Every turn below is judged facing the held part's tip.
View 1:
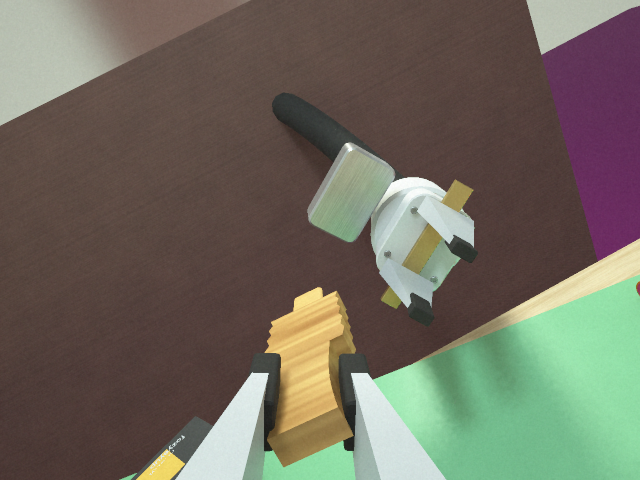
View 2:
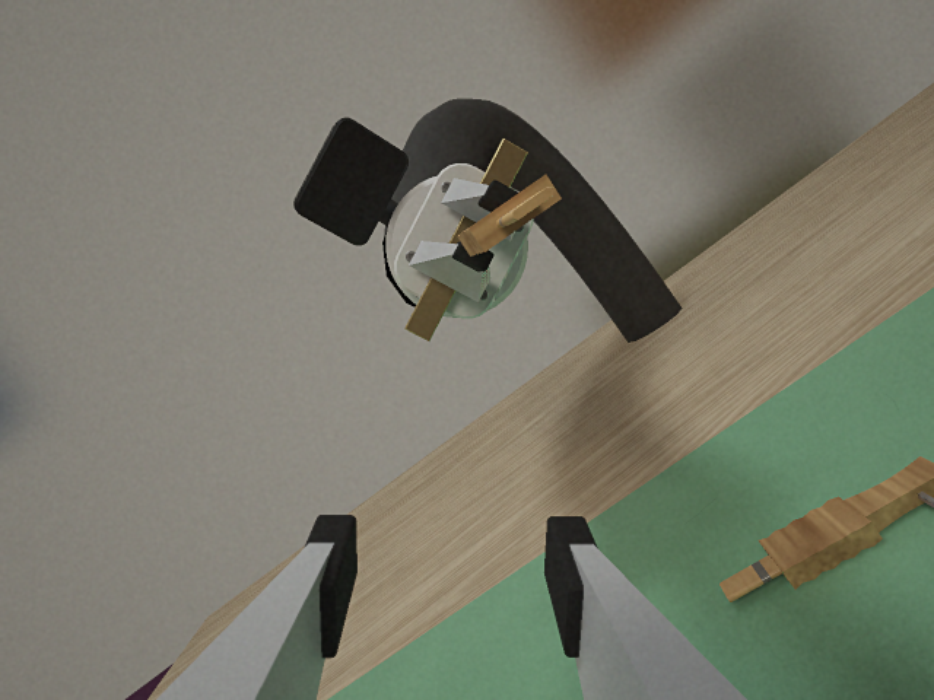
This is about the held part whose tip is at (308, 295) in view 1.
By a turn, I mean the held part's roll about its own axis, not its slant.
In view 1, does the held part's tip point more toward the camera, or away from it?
away
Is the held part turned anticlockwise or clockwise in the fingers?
clockwise
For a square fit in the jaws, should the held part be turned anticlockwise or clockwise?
anticlockwise
